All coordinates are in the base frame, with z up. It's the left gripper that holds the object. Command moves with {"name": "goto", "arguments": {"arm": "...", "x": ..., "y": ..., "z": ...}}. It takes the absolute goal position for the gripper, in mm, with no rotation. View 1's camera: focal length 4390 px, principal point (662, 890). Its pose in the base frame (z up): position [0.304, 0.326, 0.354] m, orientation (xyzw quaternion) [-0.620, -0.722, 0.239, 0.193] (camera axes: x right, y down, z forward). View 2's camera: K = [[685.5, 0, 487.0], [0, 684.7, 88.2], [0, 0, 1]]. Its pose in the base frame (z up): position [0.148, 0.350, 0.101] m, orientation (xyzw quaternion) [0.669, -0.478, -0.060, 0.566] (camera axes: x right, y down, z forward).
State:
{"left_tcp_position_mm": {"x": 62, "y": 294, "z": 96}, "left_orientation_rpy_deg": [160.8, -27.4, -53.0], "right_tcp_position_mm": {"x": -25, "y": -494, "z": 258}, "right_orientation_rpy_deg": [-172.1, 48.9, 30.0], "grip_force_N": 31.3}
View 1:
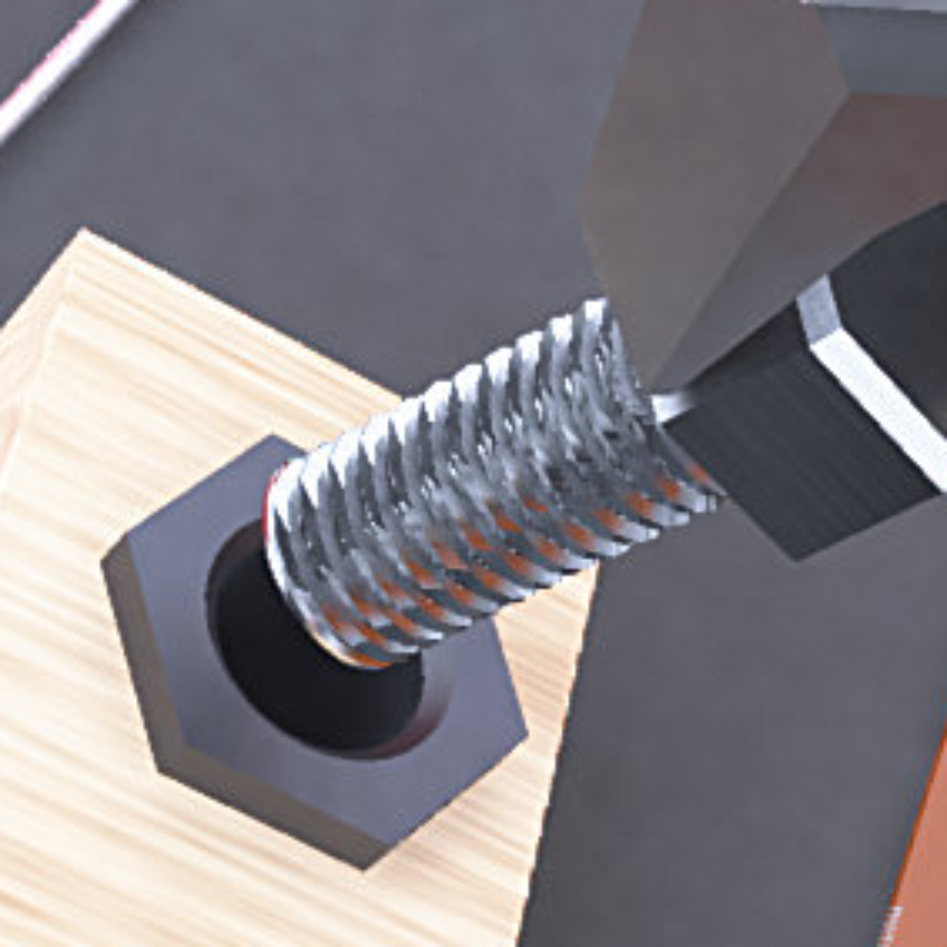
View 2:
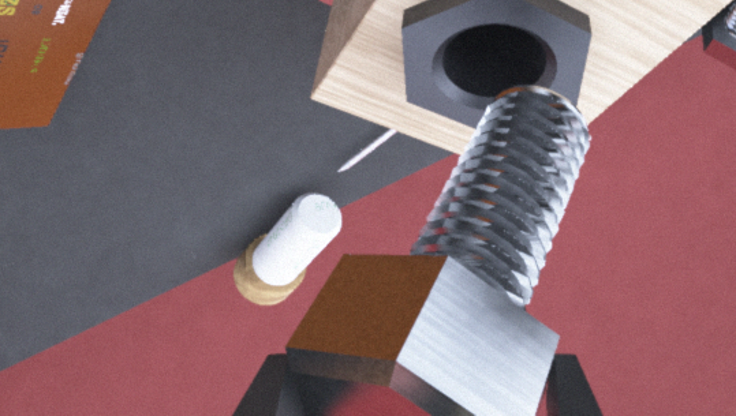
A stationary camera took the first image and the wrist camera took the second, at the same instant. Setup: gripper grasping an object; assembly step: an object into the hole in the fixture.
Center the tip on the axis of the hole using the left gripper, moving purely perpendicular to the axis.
{"name": "goto", "arguments": {"arm": "left", "x": 57, "y": 300, "z": 92}}
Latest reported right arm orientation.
[-172.1, 48.9, 30.0]
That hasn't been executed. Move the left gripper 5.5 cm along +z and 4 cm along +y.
{"name": "goto", "arguments": {"arm": "left", "x": 62, "y": 334, "z": 151}}
